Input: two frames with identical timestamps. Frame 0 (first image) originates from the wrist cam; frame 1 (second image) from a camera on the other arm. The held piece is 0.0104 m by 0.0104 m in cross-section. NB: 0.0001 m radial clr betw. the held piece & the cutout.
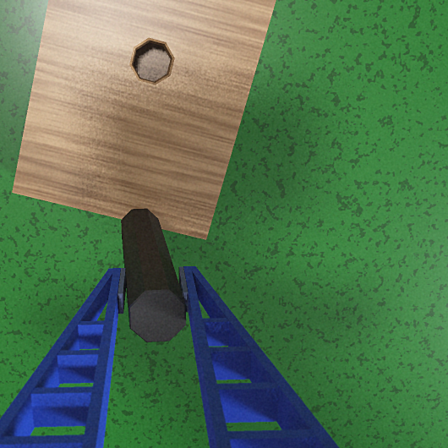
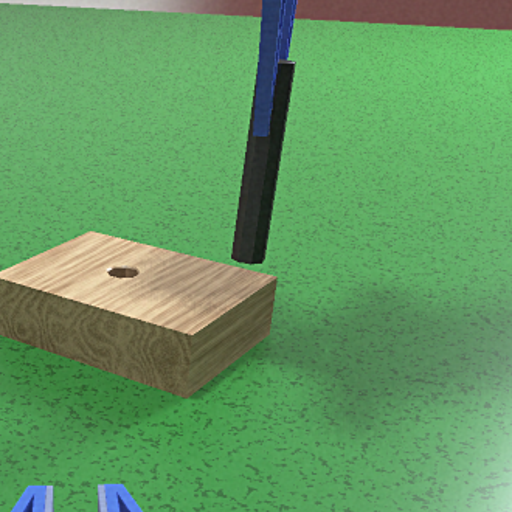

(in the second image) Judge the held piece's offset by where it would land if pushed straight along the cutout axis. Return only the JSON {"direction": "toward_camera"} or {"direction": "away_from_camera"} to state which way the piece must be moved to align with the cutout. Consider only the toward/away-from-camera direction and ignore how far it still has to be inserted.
{"direction": "away_from_camera"}
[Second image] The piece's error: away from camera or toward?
Toward the camera.
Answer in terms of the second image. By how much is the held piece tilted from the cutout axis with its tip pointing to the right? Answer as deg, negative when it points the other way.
-2
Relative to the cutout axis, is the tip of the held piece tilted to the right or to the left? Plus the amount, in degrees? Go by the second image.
left, 2°
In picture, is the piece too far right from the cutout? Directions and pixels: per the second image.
Yes
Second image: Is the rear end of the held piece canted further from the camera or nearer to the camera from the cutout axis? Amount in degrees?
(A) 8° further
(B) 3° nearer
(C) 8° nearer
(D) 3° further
D
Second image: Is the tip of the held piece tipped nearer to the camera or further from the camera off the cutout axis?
nearer
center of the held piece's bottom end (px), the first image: (139, 226)
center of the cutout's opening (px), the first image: (152, 61)
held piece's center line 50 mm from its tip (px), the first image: (153, 295)
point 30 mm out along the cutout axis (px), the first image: (153, 60)
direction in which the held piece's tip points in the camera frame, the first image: [-0.08, -0.30, 0.95]
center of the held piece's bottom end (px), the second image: (247, 259)
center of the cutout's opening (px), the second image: (123, 271)
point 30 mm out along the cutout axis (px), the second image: (126, 186)
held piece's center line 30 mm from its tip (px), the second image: (261, 165)
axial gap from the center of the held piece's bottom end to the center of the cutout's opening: 12 mm
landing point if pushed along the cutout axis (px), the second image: (243, 294)
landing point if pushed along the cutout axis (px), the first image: (140, 216)
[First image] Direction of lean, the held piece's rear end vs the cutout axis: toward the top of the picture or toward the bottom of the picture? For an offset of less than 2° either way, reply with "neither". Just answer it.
neither
